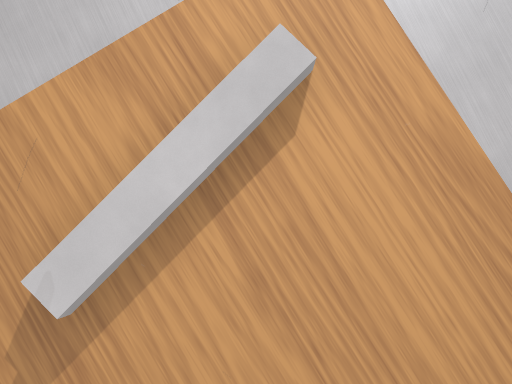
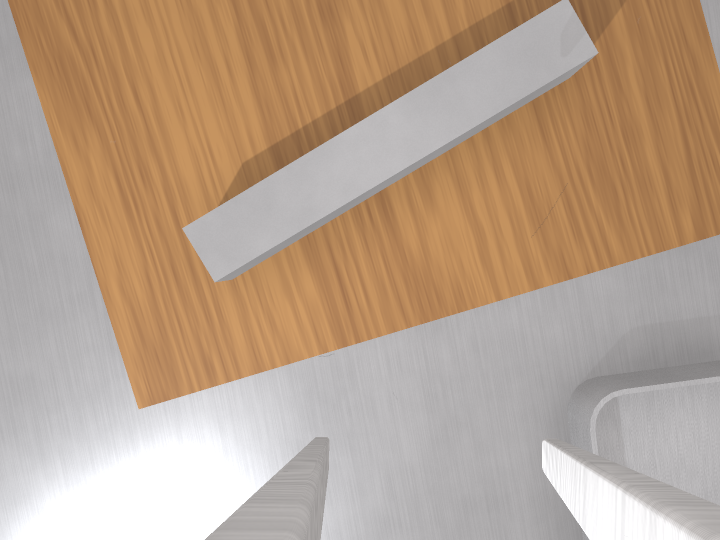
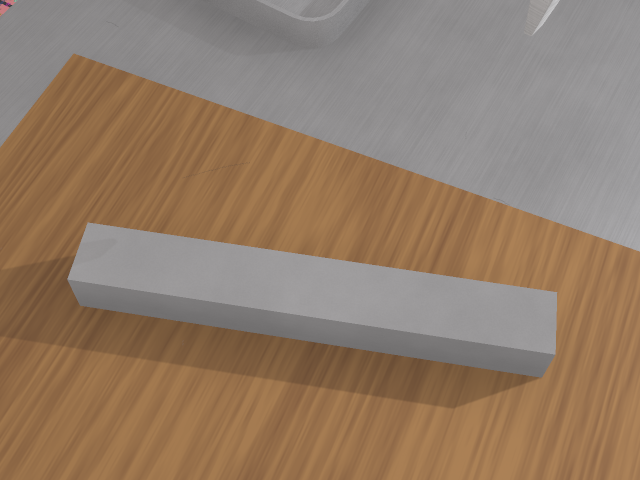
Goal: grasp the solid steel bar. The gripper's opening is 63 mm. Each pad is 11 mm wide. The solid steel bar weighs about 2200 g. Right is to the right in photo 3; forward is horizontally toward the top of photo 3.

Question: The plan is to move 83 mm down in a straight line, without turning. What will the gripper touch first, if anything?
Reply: Nothing
